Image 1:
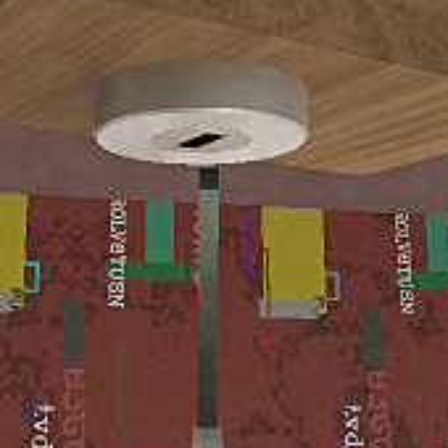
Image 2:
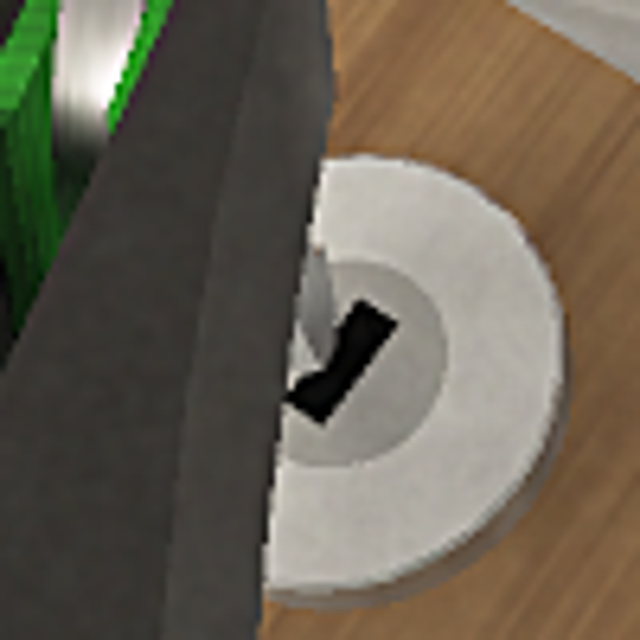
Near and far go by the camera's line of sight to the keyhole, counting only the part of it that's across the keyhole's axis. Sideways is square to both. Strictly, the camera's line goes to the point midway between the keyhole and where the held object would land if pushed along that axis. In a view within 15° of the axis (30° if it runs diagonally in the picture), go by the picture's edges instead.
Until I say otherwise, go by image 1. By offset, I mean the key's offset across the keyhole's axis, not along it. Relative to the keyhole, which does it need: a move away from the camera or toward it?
toward
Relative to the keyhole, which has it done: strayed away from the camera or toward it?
away
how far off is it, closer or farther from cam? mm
farther, 0.8 mm
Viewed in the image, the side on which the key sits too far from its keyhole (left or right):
Right
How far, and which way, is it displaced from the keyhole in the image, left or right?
0.9 mm right
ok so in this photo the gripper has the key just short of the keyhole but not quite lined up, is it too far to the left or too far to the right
too far to the right
